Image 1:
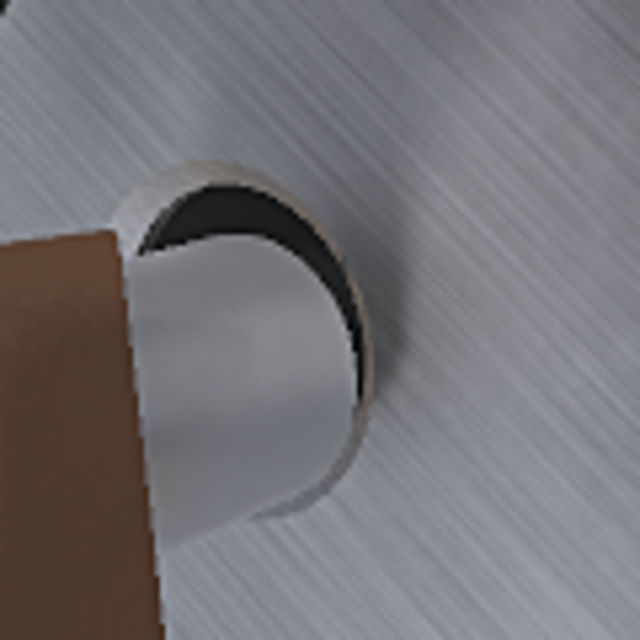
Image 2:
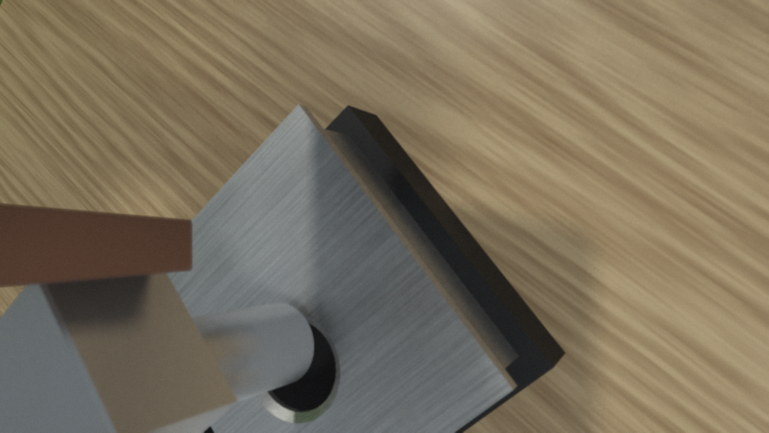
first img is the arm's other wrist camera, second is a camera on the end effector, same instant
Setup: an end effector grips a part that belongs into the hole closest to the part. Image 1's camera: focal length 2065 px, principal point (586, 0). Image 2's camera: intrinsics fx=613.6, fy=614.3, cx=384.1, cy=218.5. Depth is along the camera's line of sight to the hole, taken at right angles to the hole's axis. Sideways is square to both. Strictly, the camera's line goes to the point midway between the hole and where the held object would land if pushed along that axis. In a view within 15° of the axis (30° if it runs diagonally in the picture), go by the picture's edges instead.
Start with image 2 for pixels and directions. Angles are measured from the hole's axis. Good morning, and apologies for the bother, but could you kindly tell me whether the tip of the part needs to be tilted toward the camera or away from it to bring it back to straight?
Away
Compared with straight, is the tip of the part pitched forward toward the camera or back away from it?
The tip is pitched forward toward the camera.
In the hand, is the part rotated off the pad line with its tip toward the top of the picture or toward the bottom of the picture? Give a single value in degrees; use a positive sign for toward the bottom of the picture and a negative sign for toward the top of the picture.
1
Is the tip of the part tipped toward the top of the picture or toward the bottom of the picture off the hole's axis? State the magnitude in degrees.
down, 2°
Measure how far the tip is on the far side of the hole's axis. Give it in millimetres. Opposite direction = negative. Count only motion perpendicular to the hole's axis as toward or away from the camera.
-3
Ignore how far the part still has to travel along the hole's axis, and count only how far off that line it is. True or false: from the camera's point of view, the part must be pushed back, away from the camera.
True
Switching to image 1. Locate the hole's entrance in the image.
(226, 340)
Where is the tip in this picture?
(268, 360)
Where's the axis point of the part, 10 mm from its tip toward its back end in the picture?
(155, 399)
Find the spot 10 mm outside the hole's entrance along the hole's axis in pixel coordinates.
(114, 384)
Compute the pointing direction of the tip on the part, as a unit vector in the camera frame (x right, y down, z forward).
[0.50, -0.07, 0.86]
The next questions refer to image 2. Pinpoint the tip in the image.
(286, 341)
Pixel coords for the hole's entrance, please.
(291, 367)
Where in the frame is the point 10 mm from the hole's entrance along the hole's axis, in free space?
(262, 378)
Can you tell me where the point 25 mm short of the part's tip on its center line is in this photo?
(195, 364)
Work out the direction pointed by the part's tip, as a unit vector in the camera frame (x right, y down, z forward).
[0.47, 0.03, 0.88]
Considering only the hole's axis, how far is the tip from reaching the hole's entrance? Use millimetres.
3 mm
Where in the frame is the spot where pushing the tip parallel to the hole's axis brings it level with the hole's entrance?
(295, 339)
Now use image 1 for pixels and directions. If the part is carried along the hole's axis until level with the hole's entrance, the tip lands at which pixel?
(300, 347)
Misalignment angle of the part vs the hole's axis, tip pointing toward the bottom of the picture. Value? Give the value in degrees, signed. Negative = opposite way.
2
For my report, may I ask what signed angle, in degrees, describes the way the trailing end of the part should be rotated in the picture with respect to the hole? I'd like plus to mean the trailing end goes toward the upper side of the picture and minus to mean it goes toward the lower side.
-2°
